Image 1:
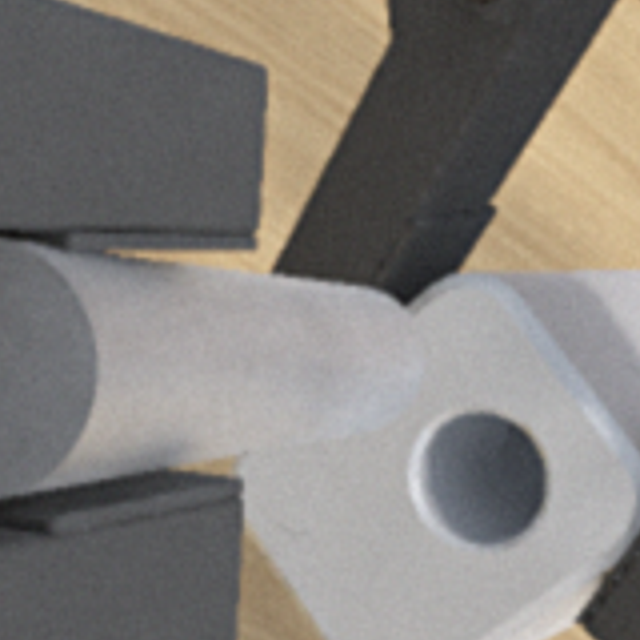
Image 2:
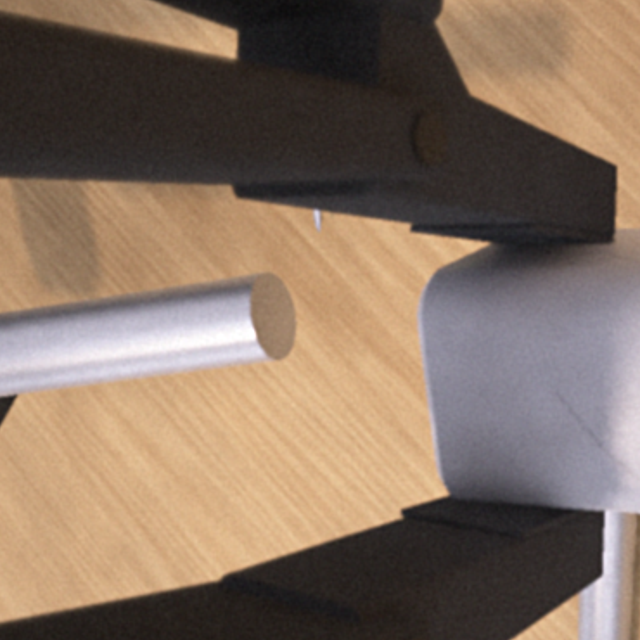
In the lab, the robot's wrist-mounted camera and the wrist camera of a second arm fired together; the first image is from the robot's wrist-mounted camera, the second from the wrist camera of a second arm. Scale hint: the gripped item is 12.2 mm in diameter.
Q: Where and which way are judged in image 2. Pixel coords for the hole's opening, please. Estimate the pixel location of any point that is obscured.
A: [469, 381]
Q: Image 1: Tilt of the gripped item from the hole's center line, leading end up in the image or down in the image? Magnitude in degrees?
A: 0°
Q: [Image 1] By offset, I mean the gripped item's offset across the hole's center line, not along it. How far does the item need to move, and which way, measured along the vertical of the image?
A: 12 mm toward the bottom
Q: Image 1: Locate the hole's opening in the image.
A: [479, 479]
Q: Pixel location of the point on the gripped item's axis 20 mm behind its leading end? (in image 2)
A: [146, 334]
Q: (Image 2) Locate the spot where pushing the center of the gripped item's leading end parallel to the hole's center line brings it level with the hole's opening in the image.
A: [440, 315]
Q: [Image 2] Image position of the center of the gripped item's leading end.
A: [274, 316]
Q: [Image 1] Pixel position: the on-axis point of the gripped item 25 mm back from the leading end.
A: [281, 361]
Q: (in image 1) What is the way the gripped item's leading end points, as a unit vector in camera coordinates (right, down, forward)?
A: [0.36, 0.06, 0.93]
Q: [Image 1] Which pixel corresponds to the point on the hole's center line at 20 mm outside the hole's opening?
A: [399, 499]
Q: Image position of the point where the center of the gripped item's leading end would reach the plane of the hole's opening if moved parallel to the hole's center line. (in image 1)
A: [457, 348]
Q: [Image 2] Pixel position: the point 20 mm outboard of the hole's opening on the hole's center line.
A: [343, 377]
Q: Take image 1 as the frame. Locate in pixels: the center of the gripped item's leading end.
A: [352, 359]
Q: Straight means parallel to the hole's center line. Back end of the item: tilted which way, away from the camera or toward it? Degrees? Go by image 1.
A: Toward the camera, 11°
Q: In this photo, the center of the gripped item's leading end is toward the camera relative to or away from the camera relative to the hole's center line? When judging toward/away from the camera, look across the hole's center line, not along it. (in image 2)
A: toward
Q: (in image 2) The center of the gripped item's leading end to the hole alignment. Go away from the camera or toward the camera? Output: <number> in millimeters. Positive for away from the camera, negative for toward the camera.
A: +9
